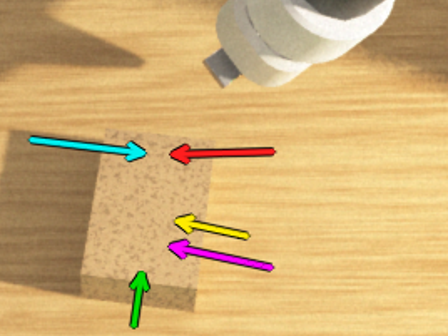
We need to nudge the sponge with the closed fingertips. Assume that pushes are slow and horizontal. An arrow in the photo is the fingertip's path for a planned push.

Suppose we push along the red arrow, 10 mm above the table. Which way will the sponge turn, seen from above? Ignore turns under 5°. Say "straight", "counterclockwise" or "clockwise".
counterclockwise
